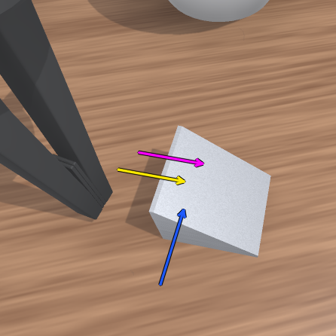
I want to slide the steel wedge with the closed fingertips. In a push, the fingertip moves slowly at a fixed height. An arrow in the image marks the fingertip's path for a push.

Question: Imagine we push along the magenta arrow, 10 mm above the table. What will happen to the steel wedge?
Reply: It slides, and turns clockwise by about 25° (seen from above).
